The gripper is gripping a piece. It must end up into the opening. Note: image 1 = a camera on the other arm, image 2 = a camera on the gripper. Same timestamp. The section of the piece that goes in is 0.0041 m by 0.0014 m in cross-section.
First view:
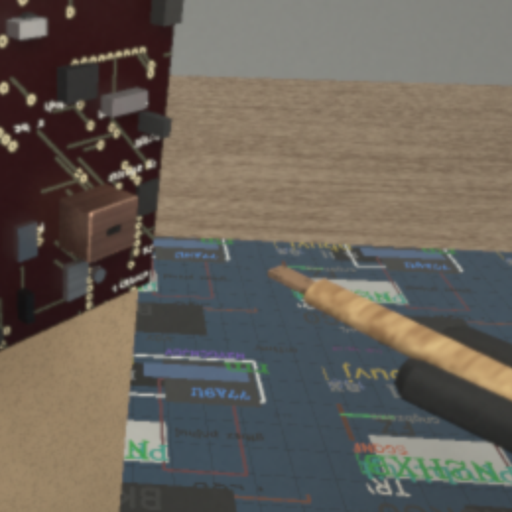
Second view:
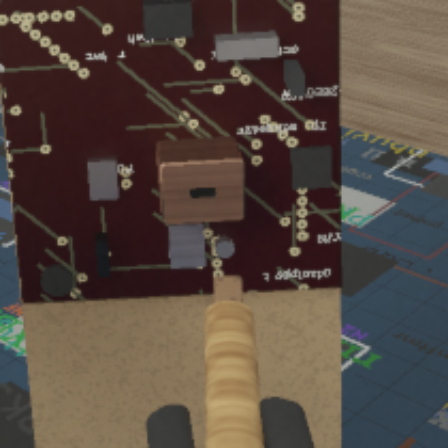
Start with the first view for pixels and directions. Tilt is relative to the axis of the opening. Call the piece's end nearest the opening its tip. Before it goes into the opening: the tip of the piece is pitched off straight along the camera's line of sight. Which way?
Away from the lens

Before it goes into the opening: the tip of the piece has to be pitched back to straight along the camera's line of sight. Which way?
Toward the lens

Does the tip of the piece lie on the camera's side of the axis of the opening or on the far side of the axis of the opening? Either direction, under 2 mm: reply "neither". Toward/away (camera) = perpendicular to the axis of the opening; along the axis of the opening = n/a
camera's side

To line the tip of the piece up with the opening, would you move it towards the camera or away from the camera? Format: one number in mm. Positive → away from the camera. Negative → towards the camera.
4

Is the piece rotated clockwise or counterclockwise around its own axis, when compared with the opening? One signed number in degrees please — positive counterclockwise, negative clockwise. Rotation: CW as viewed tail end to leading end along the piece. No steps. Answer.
-1

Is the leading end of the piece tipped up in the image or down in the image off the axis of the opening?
up

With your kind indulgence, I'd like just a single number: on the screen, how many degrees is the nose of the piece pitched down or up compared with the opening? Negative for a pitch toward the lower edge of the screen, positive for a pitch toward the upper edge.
+3°

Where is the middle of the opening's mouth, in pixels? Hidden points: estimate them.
[114, 230]

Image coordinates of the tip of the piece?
[275, 270]

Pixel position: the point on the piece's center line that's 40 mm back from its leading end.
[489, 378]

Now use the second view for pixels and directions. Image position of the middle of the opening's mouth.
[203, 192]

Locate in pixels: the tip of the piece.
[227, 280]

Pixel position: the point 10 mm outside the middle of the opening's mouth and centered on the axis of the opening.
[208, 218]

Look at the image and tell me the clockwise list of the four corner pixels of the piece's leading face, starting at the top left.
[213, 275], [241, 276], [241, 284], [213, 284]

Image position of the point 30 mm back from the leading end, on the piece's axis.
[233, 407]

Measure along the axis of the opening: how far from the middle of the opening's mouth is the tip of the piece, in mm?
42 mm

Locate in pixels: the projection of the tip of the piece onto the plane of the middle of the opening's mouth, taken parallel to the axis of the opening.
[199, 158]

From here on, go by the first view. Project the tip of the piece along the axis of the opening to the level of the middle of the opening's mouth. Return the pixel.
[114, 201]

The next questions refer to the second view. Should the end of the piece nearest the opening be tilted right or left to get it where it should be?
left

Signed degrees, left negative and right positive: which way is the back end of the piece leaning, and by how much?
-6°

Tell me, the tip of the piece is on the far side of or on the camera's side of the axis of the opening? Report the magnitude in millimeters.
camera's side, 7 mm

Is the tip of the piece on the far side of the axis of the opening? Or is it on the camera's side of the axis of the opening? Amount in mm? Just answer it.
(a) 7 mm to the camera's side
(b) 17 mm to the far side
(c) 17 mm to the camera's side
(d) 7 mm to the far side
a
